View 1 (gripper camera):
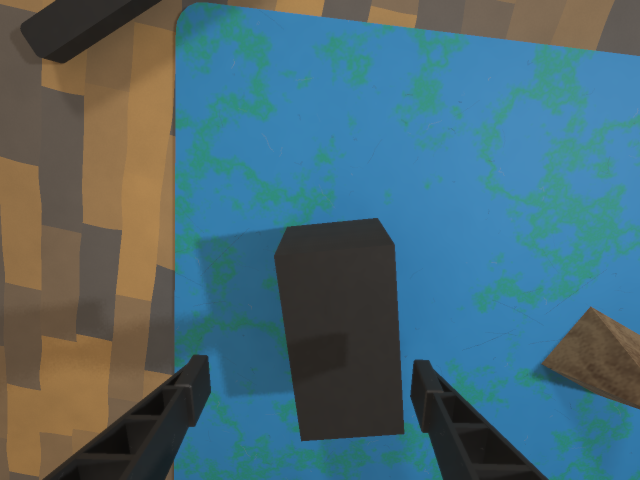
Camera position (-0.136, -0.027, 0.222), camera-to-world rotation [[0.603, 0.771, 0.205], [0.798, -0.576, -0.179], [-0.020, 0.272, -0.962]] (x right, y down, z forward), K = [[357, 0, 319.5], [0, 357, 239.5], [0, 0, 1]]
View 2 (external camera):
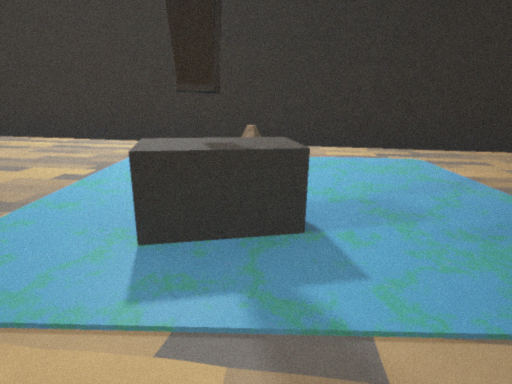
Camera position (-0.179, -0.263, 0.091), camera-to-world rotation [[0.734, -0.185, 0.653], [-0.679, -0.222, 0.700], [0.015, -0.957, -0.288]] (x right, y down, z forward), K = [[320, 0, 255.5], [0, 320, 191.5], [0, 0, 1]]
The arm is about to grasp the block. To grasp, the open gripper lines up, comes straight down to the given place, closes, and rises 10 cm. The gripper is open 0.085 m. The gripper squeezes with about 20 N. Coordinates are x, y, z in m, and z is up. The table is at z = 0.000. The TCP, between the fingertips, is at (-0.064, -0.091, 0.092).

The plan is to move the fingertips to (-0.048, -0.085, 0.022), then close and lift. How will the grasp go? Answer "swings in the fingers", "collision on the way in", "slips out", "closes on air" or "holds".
holds

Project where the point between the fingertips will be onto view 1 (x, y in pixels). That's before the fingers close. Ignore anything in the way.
(338, 316)

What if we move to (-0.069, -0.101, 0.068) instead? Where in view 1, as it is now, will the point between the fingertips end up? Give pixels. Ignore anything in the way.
(289, 348)

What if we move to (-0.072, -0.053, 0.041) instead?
(360, 268)

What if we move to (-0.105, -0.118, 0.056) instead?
(221, 302)

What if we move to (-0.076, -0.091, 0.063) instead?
(297, 320)

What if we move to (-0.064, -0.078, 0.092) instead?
(334, 360)

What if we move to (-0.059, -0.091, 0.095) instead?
(317, 387)

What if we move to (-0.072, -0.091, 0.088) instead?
(299, 356)

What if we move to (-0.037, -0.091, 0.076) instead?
(345, 393)
